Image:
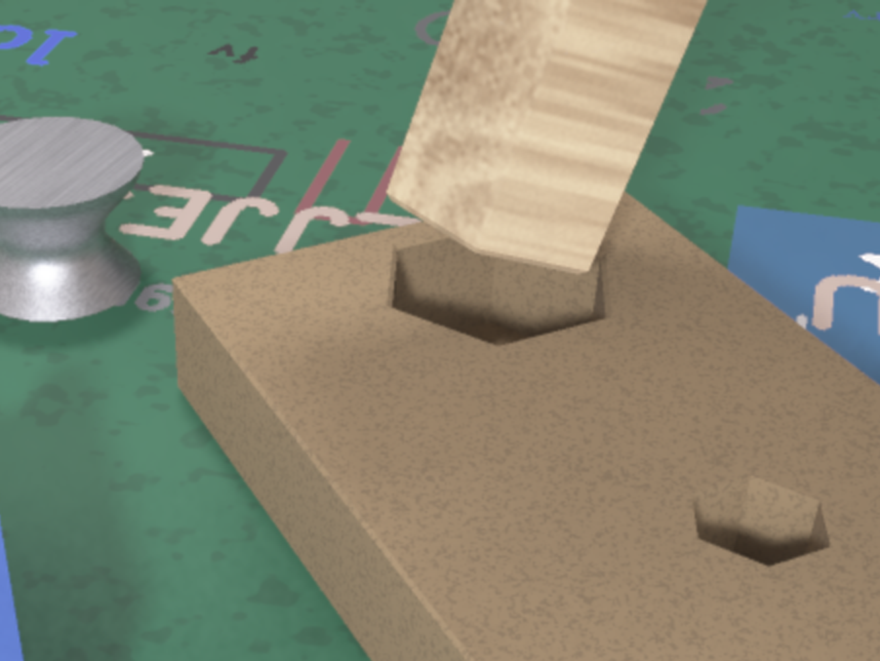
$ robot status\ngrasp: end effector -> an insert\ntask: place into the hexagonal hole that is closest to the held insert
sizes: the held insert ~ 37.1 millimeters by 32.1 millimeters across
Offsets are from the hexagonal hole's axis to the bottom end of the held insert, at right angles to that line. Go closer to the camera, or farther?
Closer.

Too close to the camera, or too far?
Too far.

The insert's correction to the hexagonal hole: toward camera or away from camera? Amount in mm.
Toward camera, 1.7 mm.

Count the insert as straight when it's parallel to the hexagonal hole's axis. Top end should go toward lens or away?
toward

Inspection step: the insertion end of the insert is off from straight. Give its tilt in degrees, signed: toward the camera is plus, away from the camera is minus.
11°

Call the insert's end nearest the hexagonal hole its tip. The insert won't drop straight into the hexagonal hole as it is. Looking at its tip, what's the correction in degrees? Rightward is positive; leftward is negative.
+16°

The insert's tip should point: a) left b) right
b

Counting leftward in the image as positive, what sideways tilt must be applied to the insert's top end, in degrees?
16°

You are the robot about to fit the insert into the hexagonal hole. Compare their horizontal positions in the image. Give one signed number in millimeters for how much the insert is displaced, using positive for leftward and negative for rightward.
+1.7 mm

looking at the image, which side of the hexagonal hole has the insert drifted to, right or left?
left
